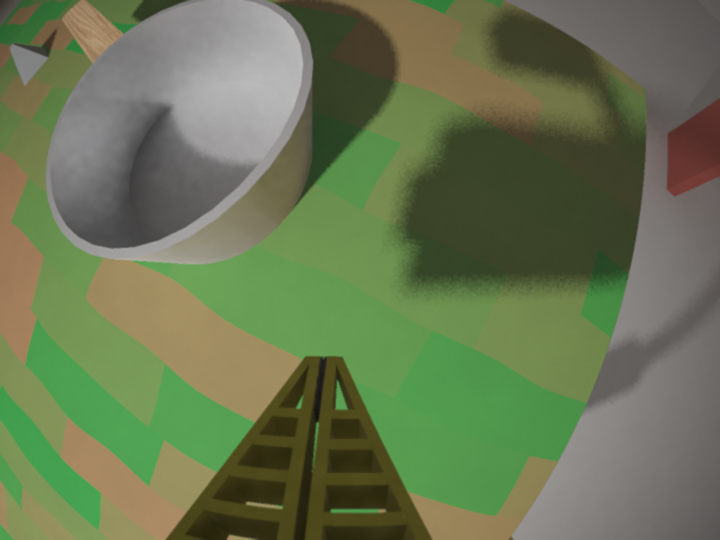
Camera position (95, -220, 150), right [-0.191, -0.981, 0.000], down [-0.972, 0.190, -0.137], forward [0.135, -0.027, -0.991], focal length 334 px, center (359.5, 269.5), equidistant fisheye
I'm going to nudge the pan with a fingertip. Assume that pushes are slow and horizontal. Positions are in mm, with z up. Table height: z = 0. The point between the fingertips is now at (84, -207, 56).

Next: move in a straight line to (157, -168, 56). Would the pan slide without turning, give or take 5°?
Yes
